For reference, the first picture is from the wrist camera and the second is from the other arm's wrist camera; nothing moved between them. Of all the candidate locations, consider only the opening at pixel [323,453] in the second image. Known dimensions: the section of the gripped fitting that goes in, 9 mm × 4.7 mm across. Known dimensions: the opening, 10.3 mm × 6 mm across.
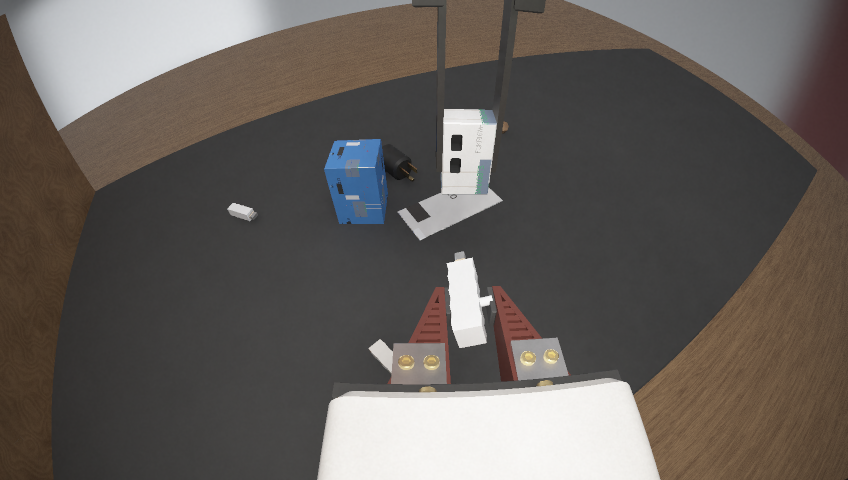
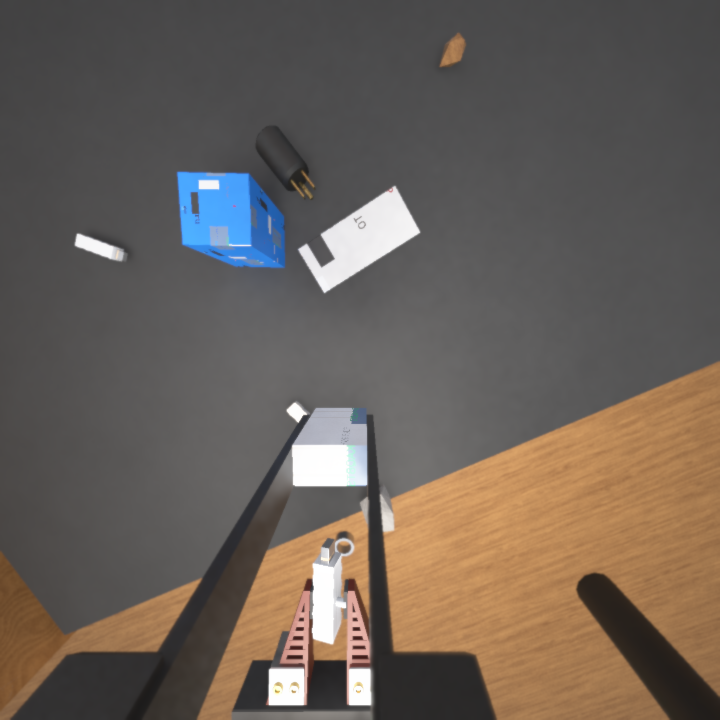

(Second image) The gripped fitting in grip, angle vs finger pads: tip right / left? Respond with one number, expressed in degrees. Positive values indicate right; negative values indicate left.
0
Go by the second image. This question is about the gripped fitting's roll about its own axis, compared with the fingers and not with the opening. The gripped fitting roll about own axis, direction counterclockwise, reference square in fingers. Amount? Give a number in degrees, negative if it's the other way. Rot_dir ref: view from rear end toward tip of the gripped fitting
16
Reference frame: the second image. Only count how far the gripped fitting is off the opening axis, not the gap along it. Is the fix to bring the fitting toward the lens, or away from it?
Toward the lens, 12 mm.
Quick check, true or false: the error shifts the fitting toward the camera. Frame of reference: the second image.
False
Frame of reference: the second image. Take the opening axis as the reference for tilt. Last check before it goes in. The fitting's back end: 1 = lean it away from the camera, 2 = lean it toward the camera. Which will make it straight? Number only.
1
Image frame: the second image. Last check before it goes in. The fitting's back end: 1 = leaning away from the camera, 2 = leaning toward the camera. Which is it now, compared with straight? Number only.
2
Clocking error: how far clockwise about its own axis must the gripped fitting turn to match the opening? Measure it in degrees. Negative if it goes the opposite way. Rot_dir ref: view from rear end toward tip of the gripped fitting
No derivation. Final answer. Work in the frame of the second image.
16
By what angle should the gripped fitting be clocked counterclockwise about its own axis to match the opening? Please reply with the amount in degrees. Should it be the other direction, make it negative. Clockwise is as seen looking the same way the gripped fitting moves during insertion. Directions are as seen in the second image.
-16
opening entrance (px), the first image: [455, 165]
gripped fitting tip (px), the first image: [461, 259]
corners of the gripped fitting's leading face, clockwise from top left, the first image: [454, 253], [463, 251], [467, 264], [458, 266]
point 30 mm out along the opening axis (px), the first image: [459, 201]
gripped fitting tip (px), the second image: [328, 542]
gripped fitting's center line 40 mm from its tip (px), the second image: [327, 621]
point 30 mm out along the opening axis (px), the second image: [324, 512]
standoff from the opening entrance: 56 mm
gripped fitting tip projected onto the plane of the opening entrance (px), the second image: [326, 443]
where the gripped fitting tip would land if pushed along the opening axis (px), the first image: [453, 182]
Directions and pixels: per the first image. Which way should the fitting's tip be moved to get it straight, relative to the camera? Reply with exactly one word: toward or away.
toward
